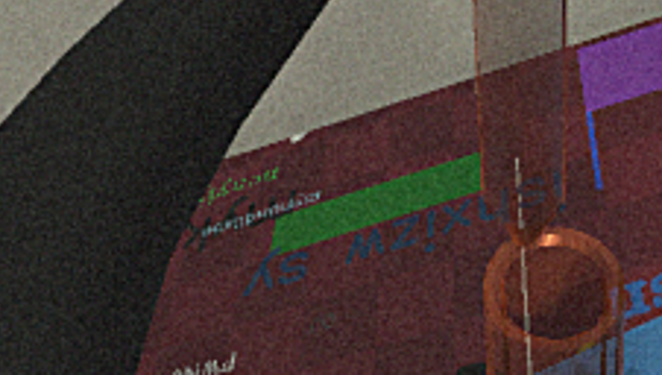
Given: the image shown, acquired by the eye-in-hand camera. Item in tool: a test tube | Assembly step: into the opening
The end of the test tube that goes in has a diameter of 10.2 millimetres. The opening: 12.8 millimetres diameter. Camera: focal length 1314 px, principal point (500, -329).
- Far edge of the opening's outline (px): (553, 240)
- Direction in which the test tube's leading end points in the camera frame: [0.02, 0.87, 0.50]

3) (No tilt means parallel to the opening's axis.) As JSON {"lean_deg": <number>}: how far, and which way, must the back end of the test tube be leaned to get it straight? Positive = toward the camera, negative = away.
{"lean_deg": -2}

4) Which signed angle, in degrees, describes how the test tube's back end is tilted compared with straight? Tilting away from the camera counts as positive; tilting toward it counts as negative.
-2°
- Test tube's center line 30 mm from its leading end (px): (521, 62)
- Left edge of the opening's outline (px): (500, 286)

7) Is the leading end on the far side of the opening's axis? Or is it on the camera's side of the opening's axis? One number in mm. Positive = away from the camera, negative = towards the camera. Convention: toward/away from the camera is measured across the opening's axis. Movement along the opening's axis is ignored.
5.9

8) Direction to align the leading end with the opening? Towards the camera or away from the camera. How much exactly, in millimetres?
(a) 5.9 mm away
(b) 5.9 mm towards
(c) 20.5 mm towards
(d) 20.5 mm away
b
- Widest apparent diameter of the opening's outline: 108 px
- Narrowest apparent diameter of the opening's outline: 94 px
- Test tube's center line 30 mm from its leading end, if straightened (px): (521, 53)
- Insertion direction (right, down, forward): [0.02, 0.89, 0.46]
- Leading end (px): (525, 238)
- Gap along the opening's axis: 0.9 mm
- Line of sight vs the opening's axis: 37°
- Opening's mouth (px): (554, 285)
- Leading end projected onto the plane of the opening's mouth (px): (525, 243)
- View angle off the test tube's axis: 37°
